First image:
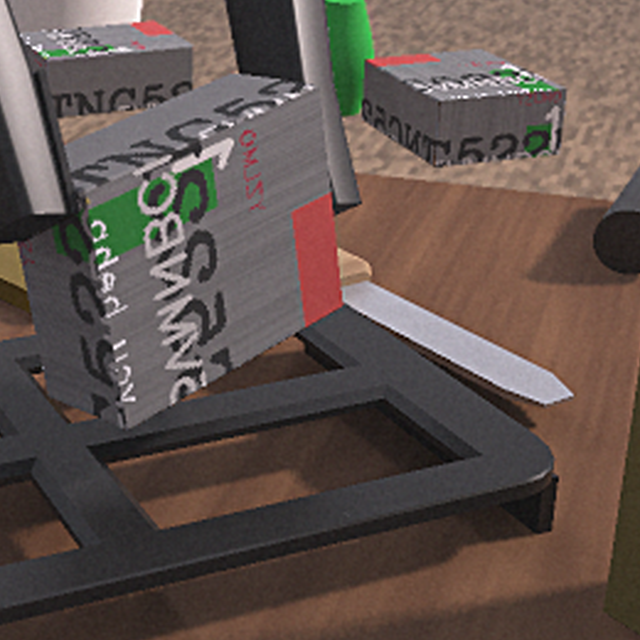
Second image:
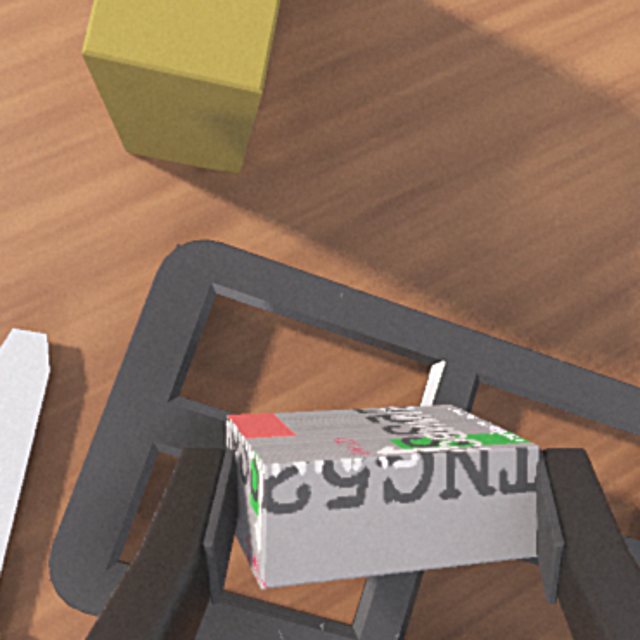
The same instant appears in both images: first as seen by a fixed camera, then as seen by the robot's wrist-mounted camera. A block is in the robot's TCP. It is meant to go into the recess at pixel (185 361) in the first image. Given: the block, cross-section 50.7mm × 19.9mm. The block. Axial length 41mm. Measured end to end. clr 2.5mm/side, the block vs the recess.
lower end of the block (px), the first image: (199, 352)
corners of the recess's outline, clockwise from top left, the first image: (26, 361), (283, 313), (347, 362), (73, 417)
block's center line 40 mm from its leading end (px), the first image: (165, 128)
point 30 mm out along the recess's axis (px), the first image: (187, 213)
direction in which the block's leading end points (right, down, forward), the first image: [0.18, 0.90, 0.40]
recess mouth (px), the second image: (257, 541)
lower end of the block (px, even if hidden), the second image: (342, 455)
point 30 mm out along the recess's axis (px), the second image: (267, 583)
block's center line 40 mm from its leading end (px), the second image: (408, 513)
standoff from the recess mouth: 14.8 mm
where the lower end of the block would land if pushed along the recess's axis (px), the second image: (331, 445)
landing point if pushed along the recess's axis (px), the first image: (198, 429)

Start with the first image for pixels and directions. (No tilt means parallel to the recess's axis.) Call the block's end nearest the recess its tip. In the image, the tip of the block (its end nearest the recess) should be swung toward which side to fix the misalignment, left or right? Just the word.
left

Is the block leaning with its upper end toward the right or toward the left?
Its upper end is leaning toward the left.

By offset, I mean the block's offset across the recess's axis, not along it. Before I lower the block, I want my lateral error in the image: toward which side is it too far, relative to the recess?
The right.

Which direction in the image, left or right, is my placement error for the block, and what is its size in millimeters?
Right, 2.4 mm

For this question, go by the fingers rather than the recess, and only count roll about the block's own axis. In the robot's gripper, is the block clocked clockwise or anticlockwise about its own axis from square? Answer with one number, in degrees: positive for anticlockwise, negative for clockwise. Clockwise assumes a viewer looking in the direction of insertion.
-1

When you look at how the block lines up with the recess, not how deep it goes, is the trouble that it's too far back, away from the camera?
No

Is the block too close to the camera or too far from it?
Too close

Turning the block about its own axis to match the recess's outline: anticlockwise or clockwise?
clockwise

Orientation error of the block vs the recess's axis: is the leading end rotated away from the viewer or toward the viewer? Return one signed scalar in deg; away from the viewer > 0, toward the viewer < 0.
1

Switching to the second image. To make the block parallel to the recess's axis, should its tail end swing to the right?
no

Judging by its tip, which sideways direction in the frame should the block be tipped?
Right
